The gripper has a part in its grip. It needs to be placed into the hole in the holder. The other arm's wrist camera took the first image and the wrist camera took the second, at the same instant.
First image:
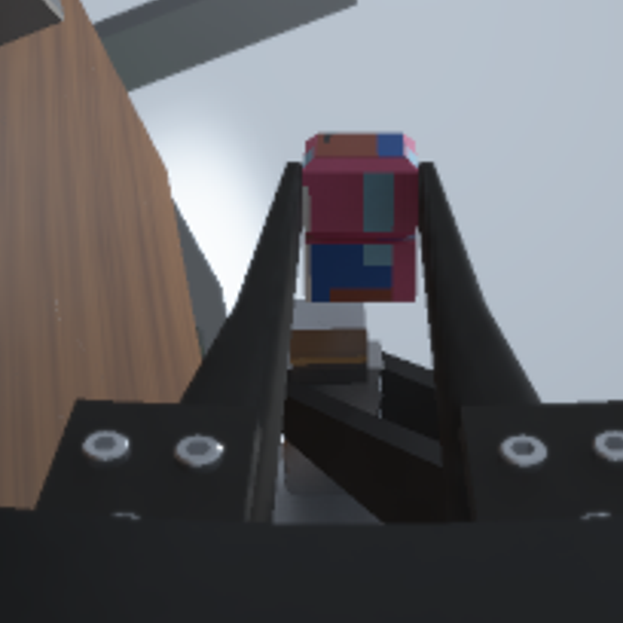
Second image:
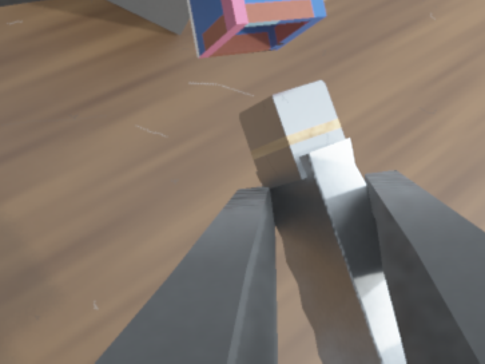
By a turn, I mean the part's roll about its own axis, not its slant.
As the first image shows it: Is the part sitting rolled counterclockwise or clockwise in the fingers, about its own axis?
Counterclockwise
